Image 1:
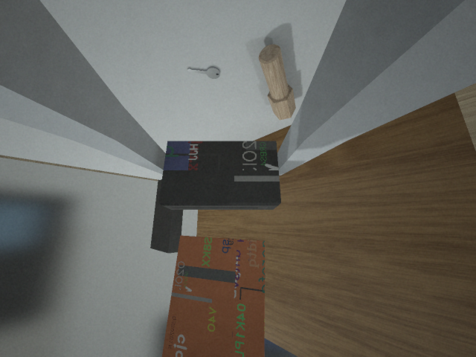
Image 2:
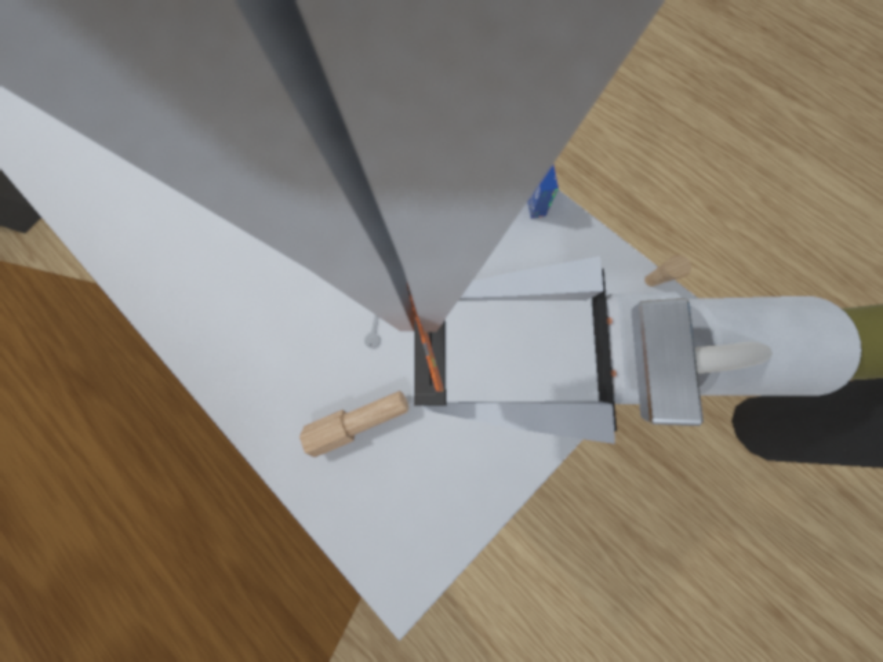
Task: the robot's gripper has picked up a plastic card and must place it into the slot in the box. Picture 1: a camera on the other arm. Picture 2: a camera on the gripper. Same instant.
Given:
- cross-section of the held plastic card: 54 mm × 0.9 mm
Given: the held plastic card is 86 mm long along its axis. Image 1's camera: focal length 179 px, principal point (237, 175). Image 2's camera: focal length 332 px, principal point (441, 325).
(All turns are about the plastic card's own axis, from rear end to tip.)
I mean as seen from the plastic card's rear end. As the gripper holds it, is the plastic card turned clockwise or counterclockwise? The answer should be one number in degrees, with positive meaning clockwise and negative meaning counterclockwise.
-16
